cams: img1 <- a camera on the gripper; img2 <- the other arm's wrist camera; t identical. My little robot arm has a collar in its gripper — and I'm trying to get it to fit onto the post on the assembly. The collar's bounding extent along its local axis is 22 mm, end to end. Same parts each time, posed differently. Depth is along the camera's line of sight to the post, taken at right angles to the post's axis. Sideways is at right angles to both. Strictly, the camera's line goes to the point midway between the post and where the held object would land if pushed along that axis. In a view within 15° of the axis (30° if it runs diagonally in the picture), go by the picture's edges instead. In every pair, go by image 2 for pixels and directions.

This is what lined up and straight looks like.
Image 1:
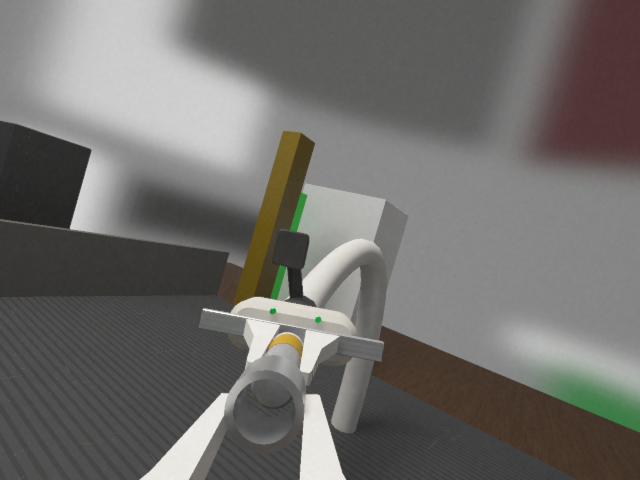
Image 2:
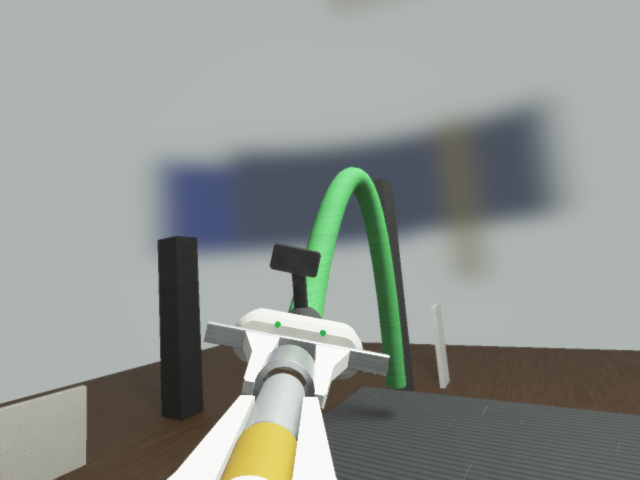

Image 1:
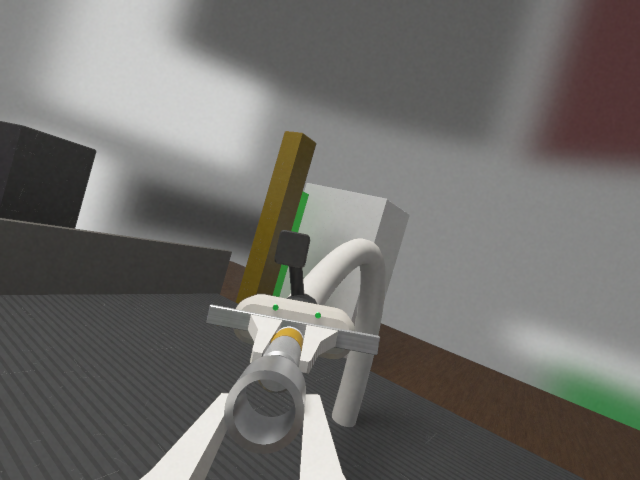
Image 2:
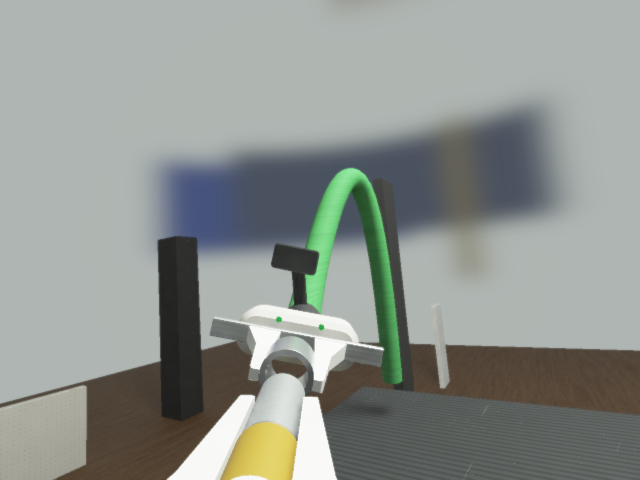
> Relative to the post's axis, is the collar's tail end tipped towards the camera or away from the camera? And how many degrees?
0°
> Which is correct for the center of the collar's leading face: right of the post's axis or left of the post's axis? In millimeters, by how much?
0.6 mm left
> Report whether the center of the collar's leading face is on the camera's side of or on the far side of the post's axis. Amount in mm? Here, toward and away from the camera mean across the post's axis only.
0.7 mm to the far side
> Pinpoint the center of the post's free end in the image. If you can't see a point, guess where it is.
[282, 394]
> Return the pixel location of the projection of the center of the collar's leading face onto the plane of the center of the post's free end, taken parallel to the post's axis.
[281, 395]
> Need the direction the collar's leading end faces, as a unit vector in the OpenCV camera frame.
[-0.01, 0.00, -1.00]
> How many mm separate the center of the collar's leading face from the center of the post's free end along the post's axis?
20.1 mm

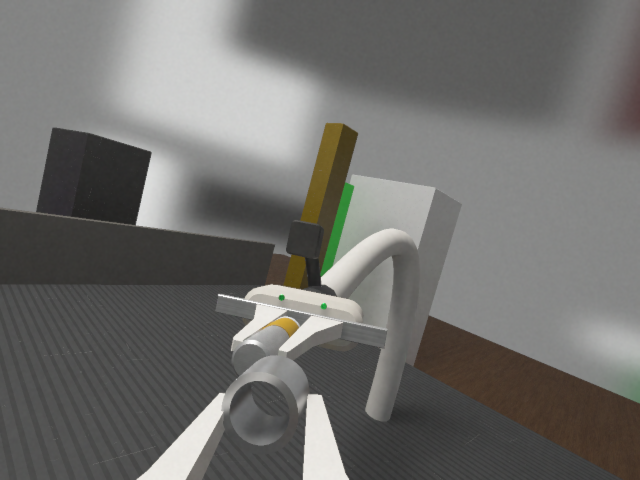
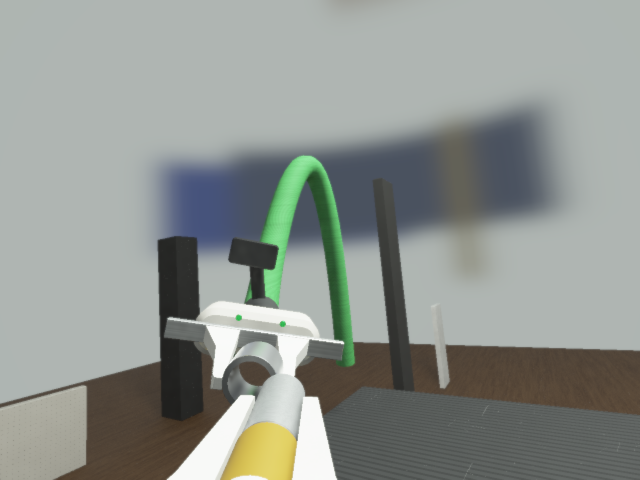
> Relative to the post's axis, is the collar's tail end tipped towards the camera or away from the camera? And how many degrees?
0°
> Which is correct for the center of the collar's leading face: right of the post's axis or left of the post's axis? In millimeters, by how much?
15.6 mm left
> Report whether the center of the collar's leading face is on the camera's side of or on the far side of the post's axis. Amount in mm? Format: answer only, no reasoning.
8.5 mm to the far side
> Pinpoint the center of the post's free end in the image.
[282, 394]
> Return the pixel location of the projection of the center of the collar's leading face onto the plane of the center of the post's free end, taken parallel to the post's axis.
[241, 399]
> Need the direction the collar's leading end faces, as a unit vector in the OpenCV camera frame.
[-0.01, 0.00, -1.00]
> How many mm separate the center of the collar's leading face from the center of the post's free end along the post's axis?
16.2 mm

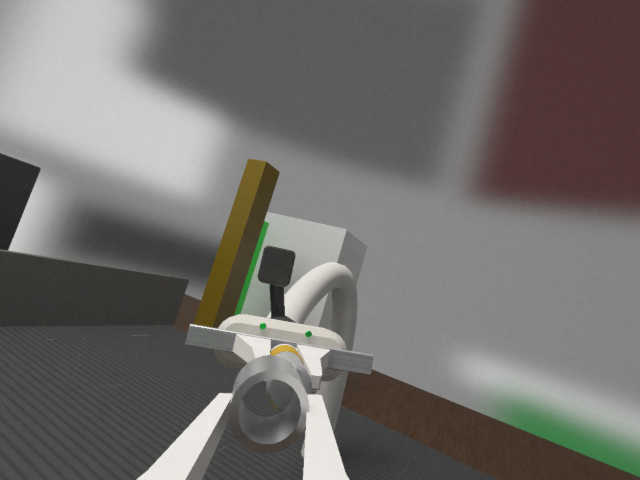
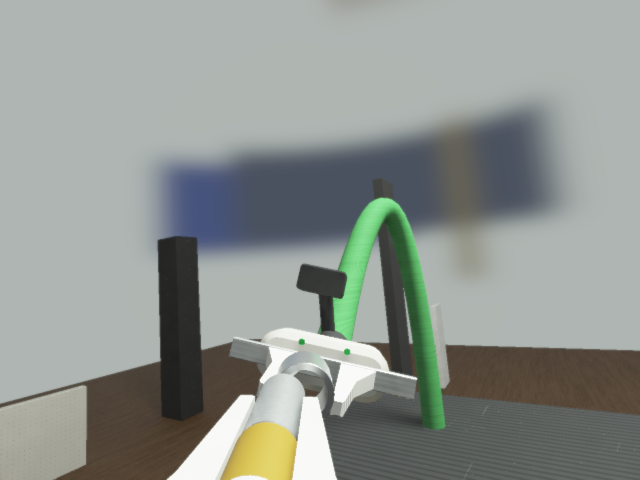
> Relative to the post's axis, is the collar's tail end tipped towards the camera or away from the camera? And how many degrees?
5° away
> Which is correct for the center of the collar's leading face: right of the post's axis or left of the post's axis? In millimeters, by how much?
8.8 mm right
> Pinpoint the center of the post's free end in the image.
[282, 394]
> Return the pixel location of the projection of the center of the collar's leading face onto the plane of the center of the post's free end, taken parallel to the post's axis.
[303, 397]
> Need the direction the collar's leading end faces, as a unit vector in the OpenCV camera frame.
[0.05, -0.09, -0.99]
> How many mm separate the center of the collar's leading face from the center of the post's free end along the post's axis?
2.4 mm

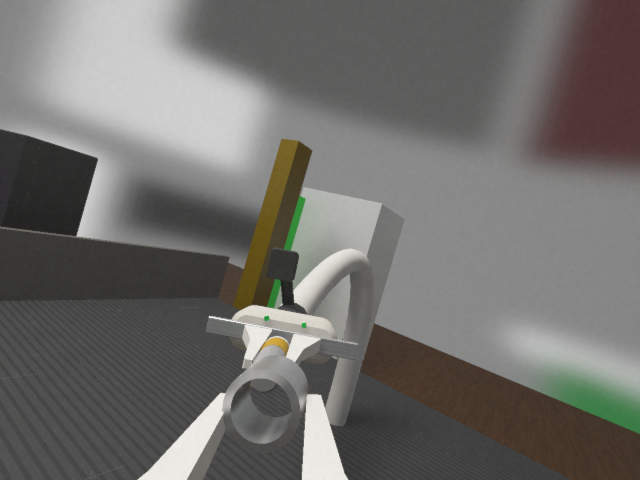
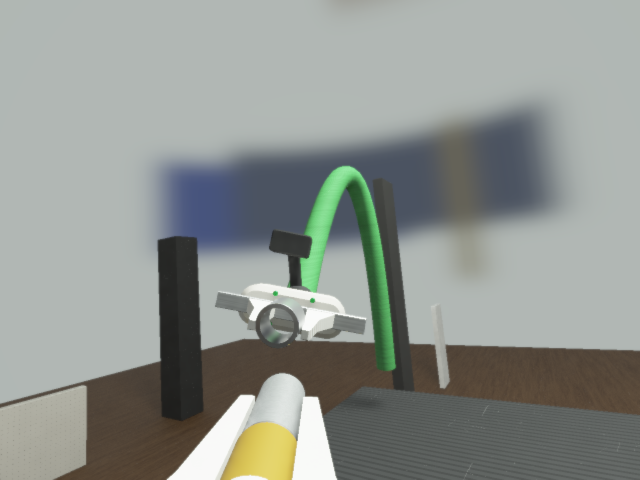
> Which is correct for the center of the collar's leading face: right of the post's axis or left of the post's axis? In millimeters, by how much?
15.3 mm left
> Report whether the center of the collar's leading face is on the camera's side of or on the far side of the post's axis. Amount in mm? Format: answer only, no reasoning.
9.7 mm to the camera's side
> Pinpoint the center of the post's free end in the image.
[282, 394]
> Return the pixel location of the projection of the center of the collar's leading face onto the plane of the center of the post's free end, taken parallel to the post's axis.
[257, 360]
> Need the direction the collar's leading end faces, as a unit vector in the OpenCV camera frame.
[-0.12, -0.01, -0.99]
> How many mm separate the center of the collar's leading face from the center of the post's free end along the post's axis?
58.3 mm
